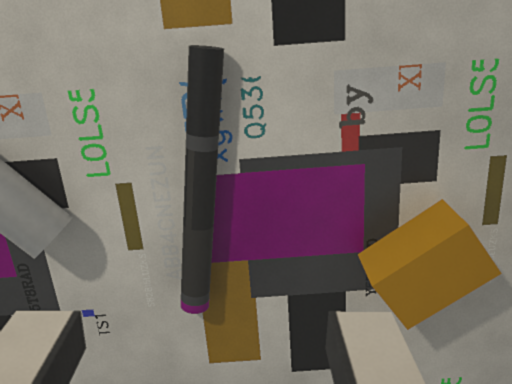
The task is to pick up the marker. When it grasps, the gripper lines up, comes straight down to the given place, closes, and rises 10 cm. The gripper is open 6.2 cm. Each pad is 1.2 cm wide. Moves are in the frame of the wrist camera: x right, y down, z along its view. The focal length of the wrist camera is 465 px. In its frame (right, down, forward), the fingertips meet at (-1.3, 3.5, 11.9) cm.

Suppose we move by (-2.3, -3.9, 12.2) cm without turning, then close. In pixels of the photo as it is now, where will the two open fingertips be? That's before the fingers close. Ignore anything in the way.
(127, 183) and (247, 184)

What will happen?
It's held firmly, and lifts cleanly.
